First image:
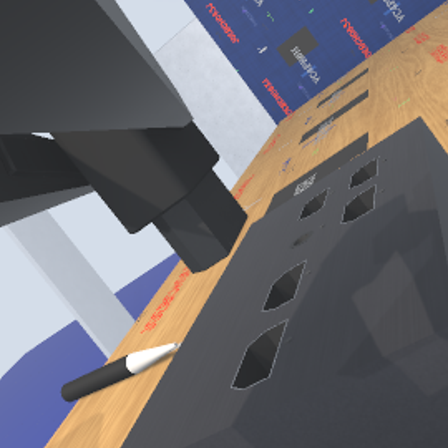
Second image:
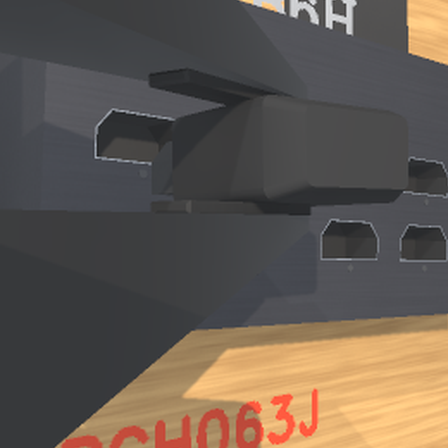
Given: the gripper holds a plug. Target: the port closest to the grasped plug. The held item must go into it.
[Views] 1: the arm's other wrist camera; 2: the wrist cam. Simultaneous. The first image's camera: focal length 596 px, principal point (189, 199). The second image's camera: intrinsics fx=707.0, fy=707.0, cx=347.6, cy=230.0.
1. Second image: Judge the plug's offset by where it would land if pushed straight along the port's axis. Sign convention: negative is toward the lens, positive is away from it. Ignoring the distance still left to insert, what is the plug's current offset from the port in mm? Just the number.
-2.4
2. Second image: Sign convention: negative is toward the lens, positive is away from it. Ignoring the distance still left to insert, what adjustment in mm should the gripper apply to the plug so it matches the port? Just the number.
2.4
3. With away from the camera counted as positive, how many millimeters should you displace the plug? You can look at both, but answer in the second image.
2.4 mm
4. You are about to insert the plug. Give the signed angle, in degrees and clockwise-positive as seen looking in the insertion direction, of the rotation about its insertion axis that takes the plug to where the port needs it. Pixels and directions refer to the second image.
+3°
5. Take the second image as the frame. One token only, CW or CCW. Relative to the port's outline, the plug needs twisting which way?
CW
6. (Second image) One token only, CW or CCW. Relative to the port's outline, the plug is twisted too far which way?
CCW
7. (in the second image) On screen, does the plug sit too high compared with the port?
No
